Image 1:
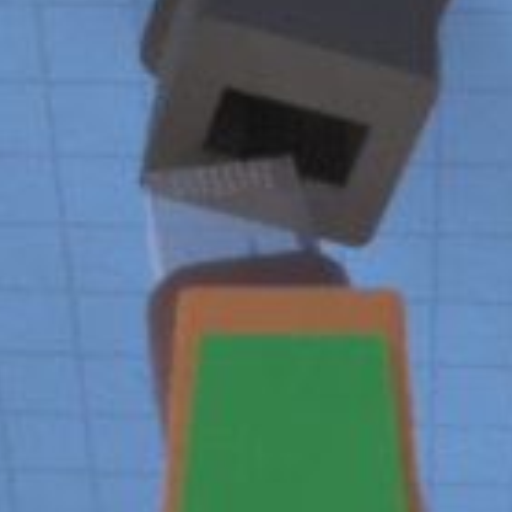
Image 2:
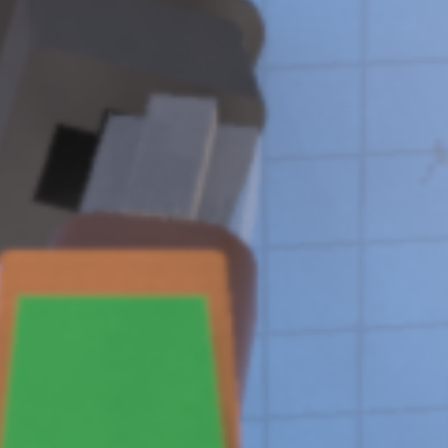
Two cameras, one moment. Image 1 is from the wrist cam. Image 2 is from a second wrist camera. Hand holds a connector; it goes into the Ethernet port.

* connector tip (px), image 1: (219, 198)
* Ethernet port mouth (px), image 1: (285, 137)
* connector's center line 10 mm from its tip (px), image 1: (238, 275)
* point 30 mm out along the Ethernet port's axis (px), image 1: (257, 445)
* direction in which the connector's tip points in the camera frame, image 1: [-0.17, -0.40, 0.90]
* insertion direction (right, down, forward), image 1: [0.06, -0.54, 0.84]
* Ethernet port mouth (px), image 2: (117, 180)
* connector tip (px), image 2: (184, 155)
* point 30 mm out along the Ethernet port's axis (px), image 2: (146, 396)
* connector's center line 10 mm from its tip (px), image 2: (165, 234)
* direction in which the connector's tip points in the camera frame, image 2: [0.17, -0.41, 0.90]
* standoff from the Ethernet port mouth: 3 mm
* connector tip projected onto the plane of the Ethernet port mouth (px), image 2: (180, 136)
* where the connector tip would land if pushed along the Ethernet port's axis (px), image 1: (222, 169)
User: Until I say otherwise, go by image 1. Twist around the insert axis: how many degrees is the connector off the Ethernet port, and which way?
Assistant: 17°, counterclockwise
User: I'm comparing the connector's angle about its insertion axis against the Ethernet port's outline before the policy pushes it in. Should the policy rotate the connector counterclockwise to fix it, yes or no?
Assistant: No.
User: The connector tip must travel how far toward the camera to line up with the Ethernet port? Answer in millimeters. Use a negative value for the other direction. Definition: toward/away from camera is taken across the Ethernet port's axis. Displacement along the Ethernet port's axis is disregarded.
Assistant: 4
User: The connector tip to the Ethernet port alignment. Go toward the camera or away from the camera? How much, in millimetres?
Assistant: toward, 4 mm
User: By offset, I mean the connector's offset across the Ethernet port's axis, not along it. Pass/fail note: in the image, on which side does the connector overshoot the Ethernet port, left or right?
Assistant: Left
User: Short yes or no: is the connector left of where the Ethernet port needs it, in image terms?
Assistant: Yes
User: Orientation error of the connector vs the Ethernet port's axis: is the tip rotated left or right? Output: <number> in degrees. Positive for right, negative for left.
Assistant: -13
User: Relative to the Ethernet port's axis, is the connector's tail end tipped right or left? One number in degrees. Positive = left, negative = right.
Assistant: -13
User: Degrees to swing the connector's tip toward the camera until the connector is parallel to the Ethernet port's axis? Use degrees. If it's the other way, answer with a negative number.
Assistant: 10
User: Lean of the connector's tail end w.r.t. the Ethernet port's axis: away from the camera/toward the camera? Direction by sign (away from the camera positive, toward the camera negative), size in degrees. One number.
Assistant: -10
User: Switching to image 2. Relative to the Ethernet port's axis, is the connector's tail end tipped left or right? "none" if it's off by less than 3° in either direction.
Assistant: left
